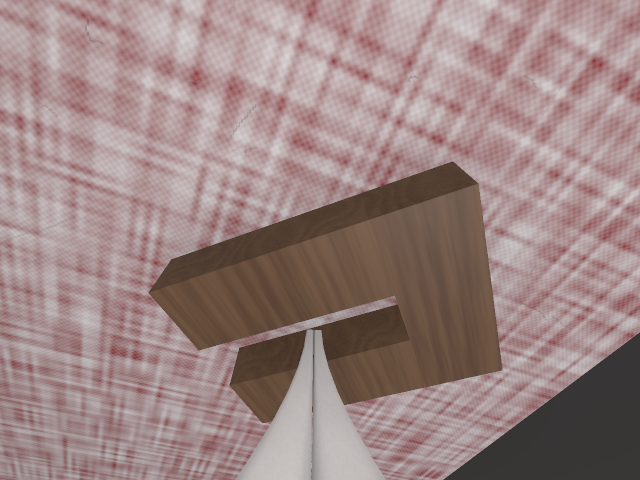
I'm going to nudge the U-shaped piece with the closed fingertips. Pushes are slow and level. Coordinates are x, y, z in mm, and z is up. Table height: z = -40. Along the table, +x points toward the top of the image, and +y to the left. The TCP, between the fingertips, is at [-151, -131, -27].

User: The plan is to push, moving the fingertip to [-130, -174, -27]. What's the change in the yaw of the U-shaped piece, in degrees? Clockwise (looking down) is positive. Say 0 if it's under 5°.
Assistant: 0
